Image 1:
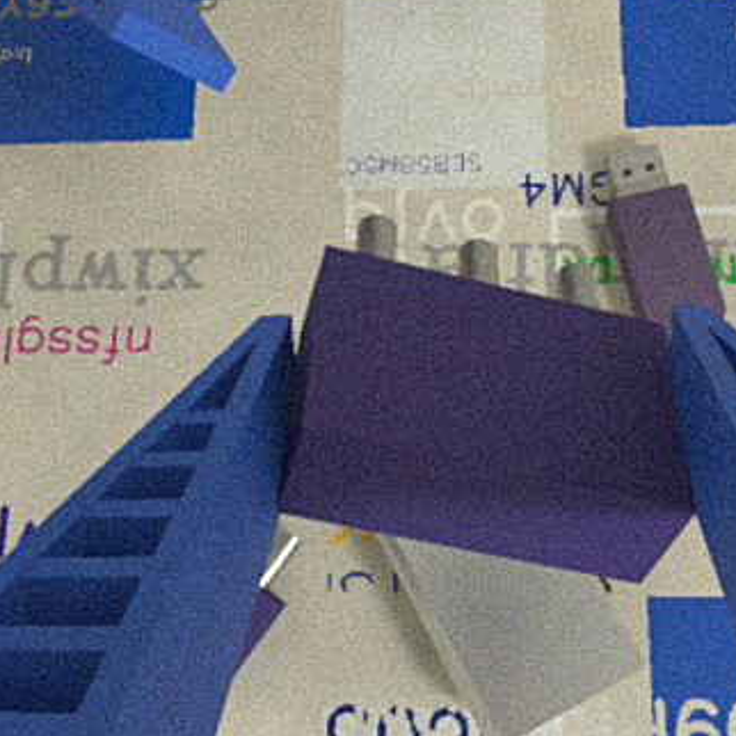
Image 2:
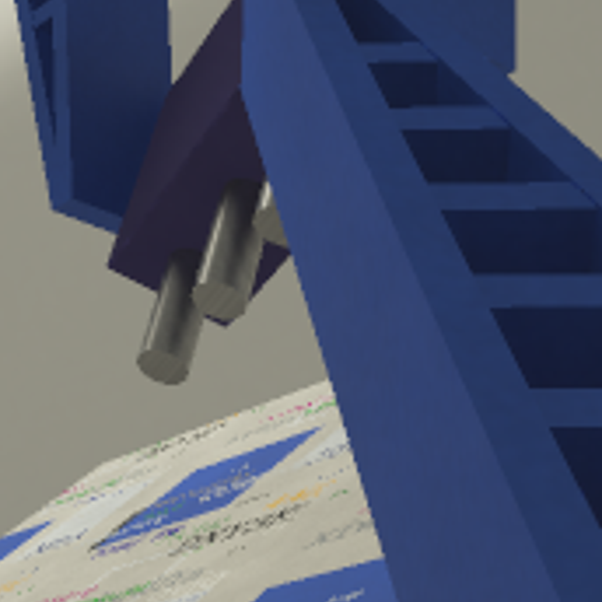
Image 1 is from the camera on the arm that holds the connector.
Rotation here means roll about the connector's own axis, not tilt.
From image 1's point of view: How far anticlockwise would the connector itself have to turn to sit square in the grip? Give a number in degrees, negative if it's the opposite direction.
19.4

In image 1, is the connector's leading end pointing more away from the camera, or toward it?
Away

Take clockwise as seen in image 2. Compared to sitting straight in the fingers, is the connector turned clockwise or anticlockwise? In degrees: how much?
Anticlockwise, 19.4°

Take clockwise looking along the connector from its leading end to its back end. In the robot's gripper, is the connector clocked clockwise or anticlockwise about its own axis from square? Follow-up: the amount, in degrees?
Anticlockwise, 19.4°
